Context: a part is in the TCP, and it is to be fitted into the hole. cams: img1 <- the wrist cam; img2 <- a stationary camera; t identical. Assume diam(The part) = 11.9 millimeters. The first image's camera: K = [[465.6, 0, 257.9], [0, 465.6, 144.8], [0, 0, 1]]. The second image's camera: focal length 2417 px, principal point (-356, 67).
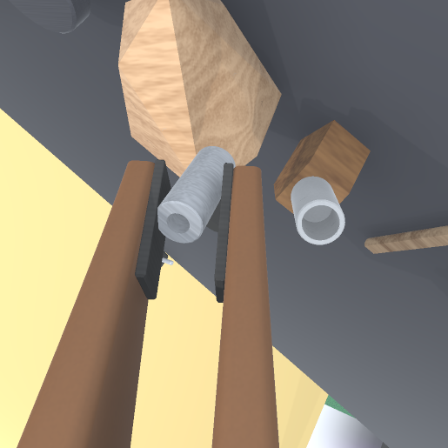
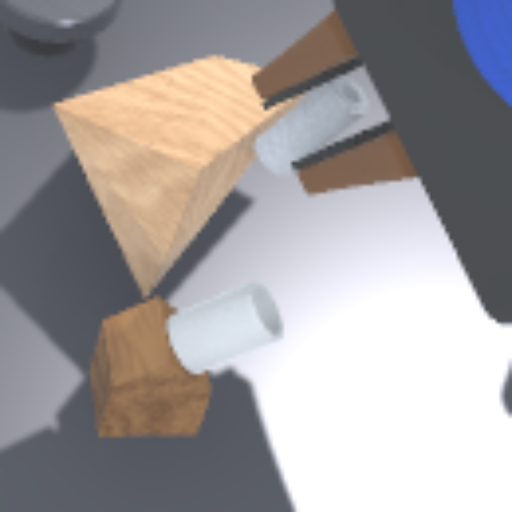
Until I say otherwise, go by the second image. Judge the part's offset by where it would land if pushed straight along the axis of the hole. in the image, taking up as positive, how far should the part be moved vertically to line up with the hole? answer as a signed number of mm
-34 mm
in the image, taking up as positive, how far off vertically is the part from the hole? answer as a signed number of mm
+34 mm
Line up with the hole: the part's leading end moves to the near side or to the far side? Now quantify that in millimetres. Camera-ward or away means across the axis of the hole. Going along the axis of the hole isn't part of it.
20 mm to the near side
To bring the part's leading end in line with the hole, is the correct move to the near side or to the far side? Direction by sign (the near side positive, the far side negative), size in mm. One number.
20
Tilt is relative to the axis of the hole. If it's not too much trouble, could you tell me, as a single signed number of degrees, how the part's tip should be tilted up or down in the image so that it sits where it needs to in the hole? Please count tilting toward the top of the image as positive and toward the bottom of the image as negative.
+12°
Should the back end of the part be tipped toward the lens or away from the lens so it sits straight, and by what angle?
Away from the lens, 14°
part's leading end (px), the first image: (215, 164)
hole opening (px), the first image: (320, 223)
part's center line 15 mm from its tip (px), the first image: (197, 193)
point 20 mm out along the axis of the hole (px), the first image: (330, 253)
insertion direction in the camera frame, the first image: [0.00, -0.26, 0.97]
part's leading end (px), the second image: (273, 156)
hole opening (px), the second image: (267, 310)
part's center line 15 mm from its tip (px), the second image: (314, 123)
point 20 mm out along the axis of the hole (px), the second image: (340, 280)
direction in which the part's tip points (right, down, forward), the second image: [-0.51, 0.57, 0.65]
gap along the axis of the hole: 11 mm
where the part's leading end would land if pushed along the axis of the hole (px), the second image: (234, 173)
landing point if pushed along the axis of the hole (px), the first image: (218, 154)
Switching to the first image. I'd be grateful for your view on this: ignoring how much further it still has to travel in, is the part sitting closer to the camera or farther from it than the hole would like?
closer
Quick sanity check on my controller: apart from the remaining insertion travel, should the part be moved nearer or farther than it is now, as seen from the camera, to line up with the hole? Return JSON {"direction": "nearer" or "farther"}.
{"direction": "farther"}
